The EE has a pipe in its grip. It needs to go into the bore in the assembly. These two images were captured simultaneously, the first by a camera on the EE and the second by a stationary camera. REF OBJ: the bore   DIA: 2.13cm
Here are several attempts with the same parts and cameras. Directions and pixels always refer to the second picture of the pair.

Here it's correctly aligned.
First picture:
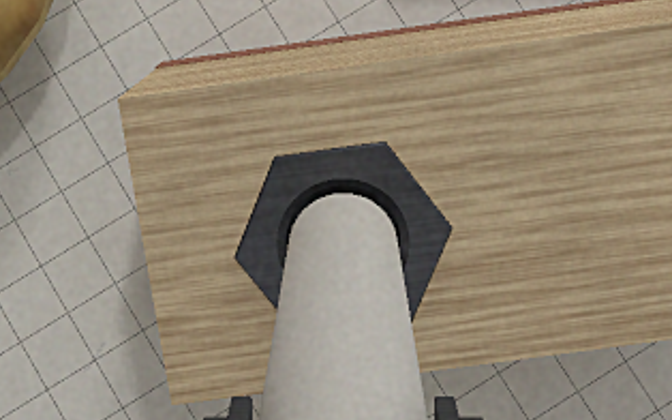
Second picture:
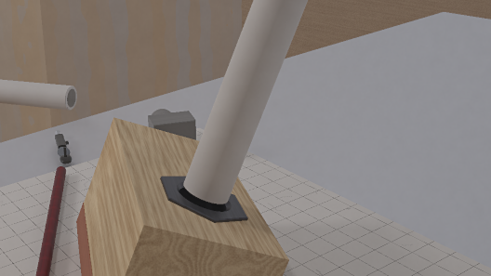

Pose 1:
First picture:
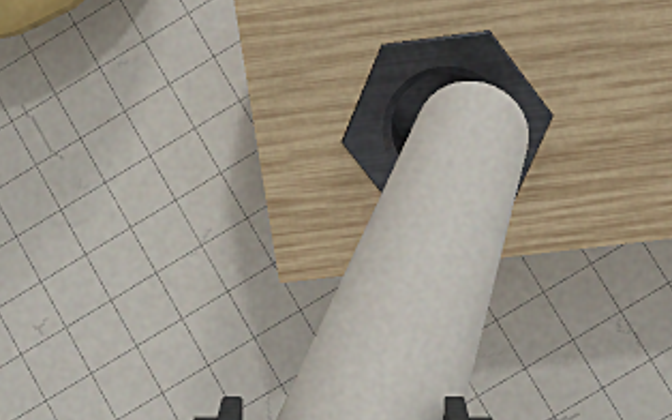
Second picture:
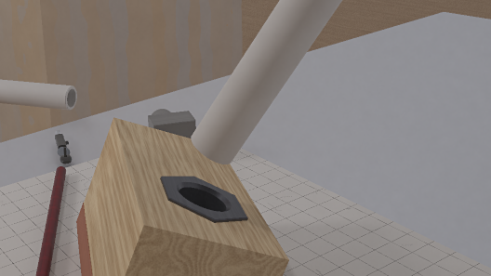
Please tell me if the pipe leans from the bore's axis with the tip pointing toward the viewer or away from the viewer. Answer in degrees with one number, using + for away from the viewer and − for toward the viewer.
7

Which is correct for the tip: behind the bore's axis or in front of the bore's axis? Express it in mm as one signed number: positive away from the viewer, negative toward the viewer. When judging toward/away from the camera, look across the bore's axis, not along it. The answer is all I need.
3
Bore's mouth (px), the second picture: [204, 196]
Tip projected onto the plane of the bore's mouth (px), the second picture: [195, 190]
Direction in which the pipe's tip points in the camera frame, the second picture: [-0.48, 0.81, 0.34]

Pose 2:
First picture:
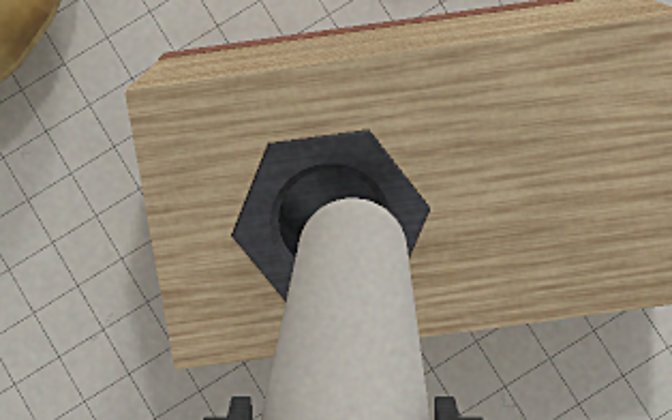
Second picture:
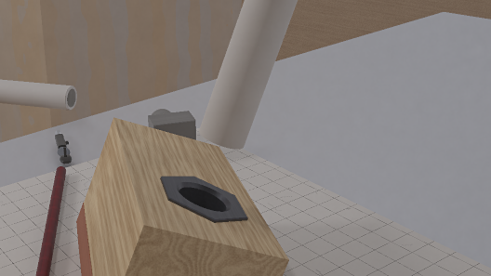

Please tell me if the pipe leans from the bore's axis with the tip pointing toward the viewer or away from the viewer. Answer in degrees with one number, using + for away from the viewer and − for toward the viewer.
1

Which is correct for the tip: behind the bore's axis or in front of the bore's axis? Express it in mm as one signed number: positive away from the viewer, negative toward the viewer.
4
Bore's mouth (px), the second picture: [204, 196]
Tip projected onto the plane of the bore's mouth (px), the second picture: [200, 191]
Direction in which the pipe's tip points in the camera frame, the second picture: [-0.30, 0.93, 0.23]

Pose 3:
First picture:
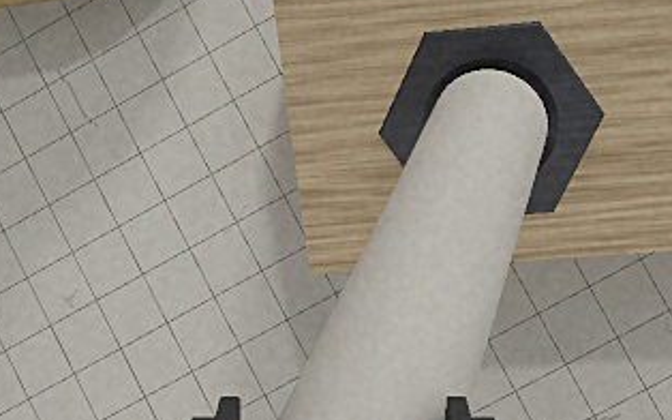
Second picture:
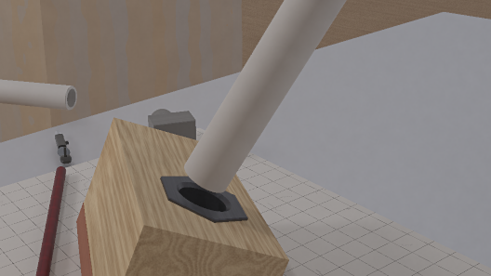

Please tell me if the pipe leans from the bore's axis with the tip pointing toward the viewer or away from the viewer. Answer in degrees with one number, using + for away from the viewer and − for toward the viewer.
6

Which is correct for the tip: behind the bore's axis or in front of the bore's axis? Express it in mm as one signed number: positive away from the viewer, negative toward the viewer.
-1
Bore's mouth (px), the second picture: [204, 196]
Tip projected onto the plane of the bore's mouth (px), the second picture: [198, 194]
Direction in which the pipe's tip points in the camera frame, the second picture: [-0.46, 0.83, 0.32]

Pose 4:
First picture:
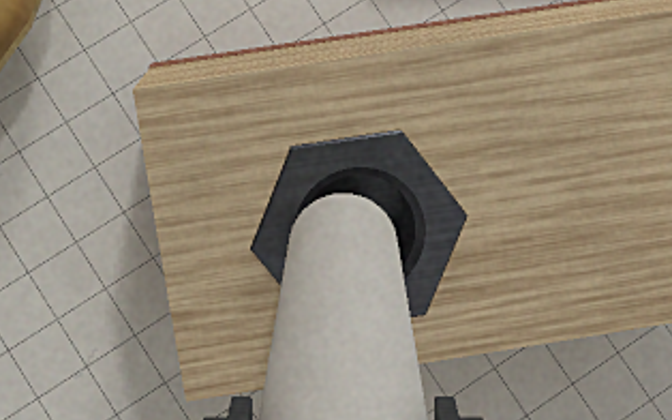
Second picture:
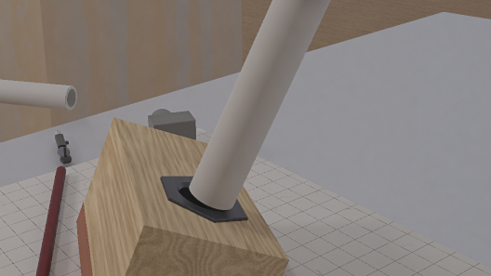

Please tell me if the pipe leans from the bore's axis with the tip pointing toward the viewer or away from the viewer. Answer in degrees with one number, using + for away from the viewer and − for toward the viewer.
4

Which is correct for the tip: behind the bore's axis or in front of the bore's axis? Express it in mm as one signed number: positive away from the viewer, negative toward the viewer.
-3
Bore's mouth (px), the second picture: [204, 196]
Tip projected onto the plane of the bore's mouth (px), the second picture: [209, 201]
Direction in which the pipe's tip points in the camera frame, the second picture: [-0.36, 0.89, 0.29]
